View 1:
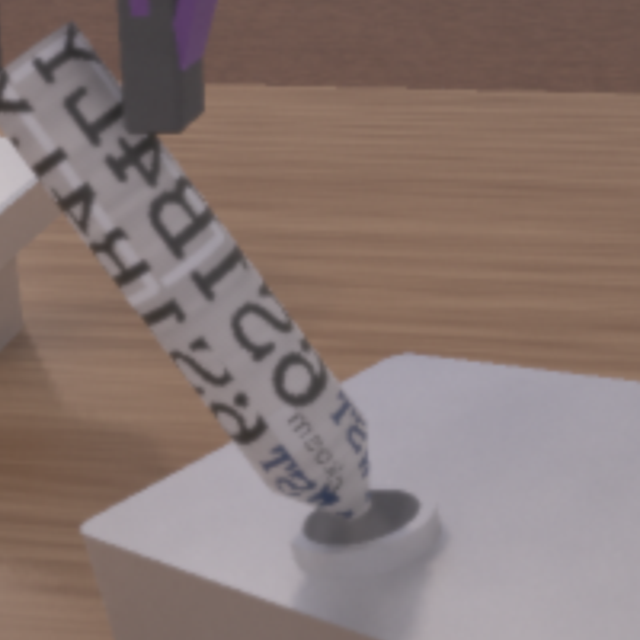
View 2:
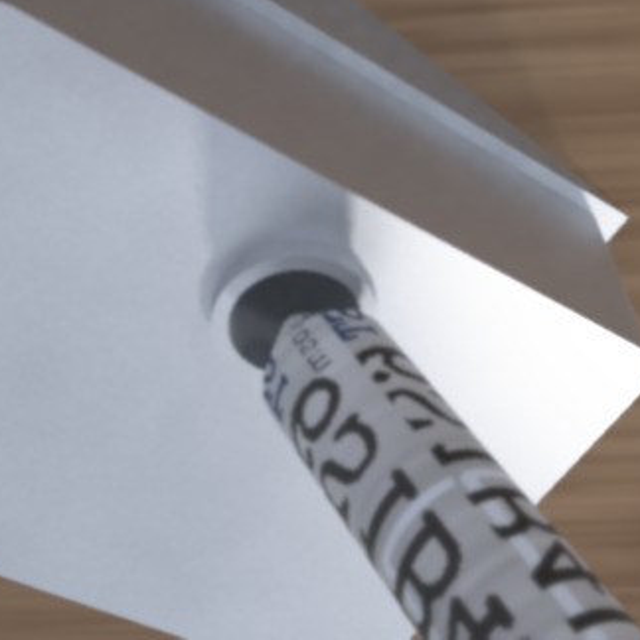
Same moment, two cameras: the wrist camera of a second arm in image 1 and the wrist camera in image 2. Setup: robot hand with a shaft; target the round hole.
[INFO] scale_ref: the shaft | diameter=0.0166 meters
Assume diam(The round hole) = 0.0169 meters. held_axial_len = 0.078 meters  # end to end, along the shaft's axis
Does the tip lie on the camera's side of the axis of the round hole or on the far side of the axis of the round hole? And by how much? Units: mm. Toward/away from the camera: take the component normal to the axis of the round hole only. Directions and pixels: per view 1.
0.0 mm

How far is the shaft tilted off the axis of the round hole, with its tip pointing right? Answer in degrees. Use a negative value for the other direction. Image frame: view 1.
+21

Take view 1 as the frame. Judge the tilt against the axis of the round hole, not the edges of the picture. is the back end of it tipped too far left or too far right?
left

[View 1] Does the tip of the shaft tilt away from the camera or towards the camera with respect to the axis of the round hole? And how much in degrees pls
Towards, 4°

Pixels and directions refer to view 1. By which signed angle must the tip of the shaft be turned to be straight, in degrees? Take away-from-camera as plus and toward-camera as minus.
+4°
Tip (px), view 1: (359, 510)
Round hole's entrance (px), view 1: (360, 516)
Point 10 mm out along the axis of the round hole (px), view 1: (343, 450)
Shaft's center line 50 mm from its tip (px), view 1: (146, 223)
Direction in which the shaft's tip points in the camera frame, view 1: [0.59, 0.80, 0.08]
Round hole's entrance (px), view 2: (295, 323)
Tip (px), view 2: (295, 327)
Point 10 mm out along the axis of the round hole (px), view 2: (297, 374)
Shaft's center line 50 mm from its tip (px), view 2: (490, 584)
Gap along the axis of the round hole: 0.9 mm
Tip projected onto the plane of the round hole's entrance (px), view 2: (295, 323)
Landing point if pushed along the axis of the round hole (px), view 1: (360, 516)
